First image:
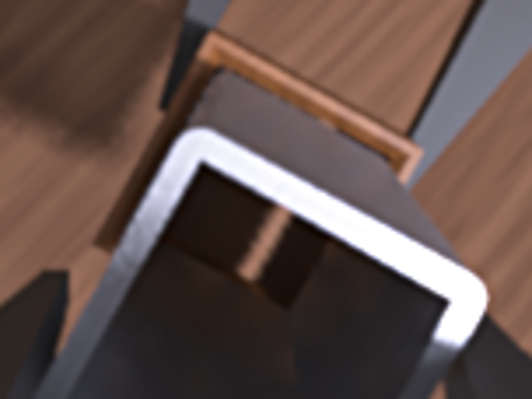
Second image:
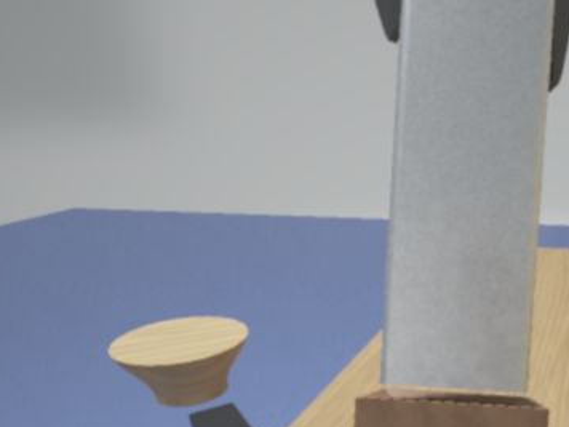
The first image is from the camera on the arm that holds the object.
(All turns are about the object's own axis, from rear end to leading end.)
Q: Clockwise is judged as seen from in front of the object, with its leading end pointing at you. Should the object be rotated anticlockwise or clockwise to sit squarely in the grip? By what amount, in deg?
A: clockwise, 27°

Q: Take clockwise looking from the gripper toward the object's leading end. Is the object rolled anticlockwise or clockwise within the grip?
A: clockwise
